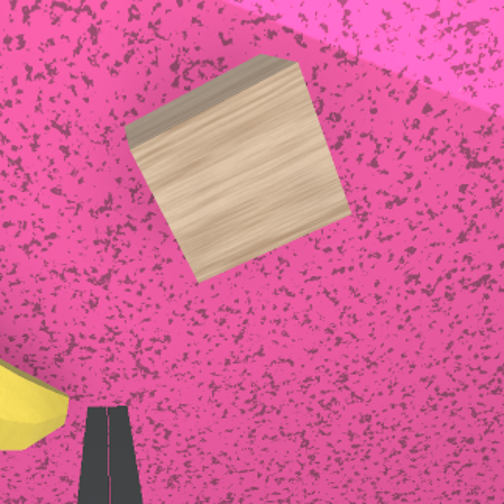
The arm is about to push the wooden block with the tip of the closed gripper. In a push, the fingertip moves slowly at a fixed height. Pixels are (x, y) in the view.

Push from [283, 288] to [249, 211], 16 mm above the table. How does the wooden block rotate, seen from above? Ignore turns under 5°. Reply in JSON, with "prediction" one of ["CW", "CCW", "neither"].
{"prediction": "neither"}
